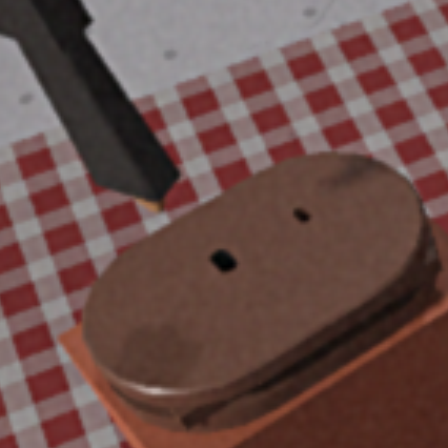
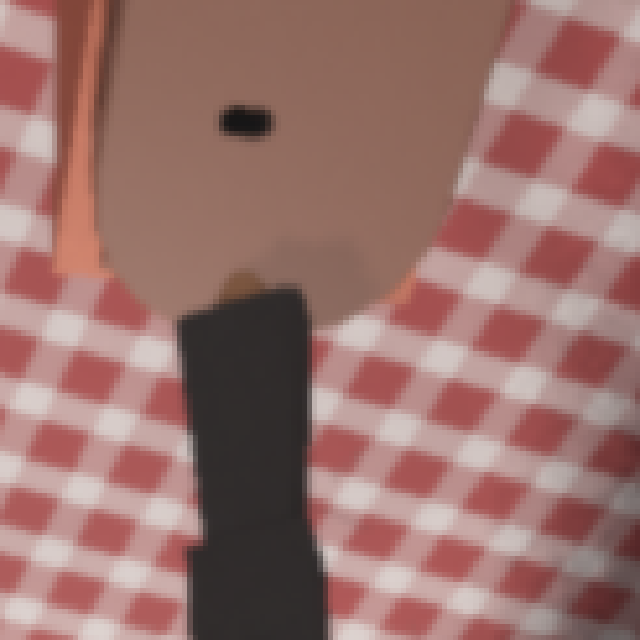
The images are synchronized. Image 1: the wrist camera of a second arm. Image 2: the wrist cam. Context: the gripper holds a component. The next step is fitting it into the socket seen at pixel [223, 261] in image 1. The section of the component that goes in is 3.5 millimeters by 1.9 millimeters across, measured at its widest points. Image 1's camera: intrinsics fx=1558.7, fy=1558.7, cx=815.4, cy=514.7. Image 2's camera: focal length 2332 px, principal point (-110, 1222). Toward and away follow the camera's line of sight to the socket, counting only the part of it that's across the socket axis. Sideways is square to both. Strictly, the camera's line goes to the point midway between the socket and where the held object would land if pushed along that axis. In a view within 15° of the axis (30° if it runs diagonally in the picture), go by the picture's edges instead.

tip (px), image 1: (157, 209)
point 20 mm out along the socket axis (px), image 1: (158, 135)
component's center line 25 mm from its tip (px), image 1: (49, 35)
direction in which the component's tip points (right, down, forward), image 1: [0.05, 0.50, 0.87]
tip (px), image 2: (241, 276)
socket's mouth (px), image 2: (245, 122)
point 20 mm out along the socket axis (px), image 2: (256, 310)
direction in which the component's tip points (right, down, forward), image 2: [0.04, -0.88, 0.48]
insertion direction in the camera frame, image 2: [0.04, -0.86, 0.51]
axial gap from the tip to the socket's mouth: 11.5 mm
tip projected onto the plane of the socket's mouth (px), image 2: (235, 171)
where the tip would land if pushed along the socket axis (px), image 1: (195, 278)

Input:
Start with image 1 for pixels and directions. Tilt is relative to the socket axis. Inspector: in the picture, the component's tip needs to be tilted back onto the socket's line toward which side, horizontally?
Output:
Left

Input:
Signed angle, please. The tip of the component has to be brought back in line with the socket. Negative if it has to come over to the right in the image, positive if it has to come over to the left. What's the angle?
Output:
2°

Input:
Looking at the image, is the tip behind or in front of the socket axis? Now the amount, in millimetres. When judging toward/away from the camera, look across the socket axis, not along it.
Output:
in front, 0.7 mm

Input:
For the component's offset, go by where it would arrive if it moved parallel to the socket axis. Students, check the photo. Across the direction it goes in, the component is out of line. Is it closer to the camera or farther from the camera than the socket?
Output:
Closer

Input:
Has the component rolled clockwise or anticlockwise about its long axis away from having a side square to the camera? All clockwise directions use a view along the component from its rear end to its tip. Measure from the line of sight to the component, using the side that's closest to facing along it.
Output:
anticlockwise

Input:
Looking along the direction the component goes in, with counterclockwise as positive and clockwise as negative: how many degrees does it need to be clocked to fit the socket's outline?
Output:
-26°

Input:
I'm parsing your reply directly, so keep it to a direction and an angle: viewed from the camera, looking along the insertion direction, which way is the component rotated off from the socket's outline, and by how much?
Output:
counterclockwise 26°
